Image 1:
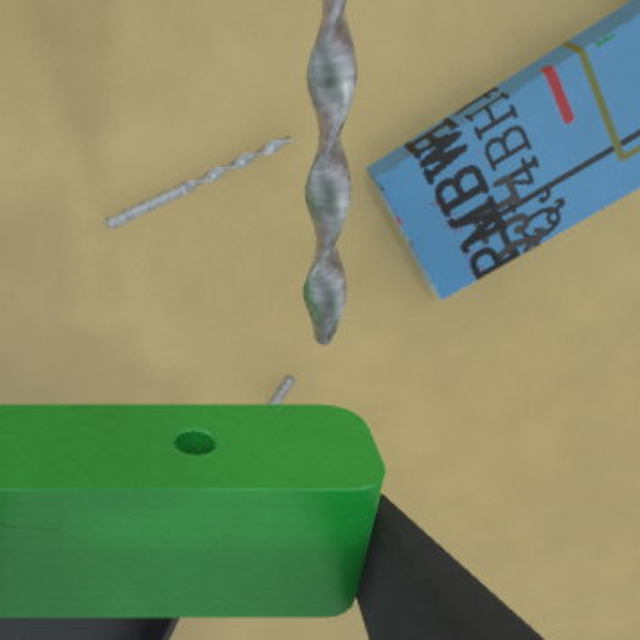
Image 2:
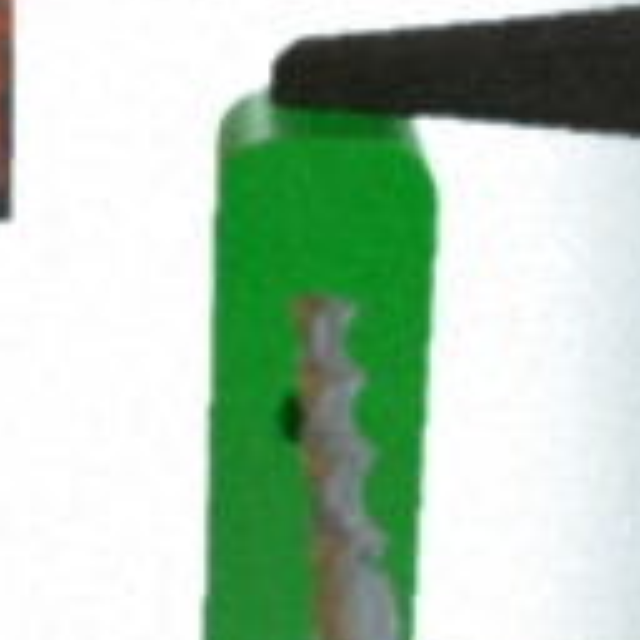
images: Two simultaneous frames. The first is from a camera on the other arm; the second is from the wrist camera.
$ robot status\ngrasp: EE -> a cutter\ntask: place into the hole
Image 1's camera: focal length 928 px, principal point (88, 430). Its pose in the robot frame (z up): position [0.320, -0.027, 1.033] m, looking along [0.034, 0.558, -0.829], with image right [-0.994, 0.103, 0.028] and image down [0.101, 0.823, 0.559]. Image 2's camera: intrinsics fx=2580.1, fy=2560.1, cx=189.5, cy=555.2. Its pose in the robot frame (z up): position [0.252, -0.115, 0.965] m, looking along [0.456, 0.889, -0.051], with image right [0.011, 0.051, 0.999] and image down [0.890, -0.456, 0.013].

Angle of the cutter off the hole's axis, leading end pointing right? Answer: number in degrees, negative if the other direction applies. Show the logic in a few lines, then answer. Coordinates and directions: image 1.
Leading end at (323, 334)
20 mm back along its center line: (330, 95)
If it were straight, that would be at (364, 92)
The difference has a component of 33.8 px left
At about 14.35 px/mm, that's 33.8 / 14.35 = 2.4 mm
Its rear end leans asin(2.4 / 20) = 7° that way, so its leading end points right
Answer: 7
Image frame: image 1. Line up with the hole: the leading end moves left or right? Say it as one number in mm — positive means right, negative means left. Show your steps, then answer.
Leading end at (323, 334), hole at (195, 440)
Gap along the axis ≈ 11.3 mm
Pushed straight in, it lands at (304, 440)
Its miss has a component of 108.7 px right
Scale that way ≈ 11.09 px/mm
Offset = 108.7 / 11.09 = 9.8 mm
Answer: -9.8
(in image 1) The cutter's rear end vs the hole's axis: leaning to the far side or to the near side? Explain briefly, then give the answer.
If it were straight, the cutter would be seen about 61° from end-on
It's seen about 59° from end-on
Its rear end leans 61 - 59 = 2° to the near side, so its leading end points to the far side
Answer: Near side
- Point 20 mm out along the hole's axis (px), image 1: (212, 238)
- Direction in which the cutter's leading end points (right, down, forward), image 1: [0.12, 0.80, 0.59]
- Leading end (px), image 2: (323, 306)
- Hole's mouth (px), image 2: (309, 419)
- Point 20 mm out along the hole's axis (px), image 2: (321, 542)
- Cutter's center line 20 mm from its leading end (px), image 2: (340, 475)
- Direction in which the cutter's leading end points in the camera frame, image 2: [0.01, -0.47, 0.88]
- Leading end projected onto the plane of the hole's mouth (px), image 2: (316, 252)
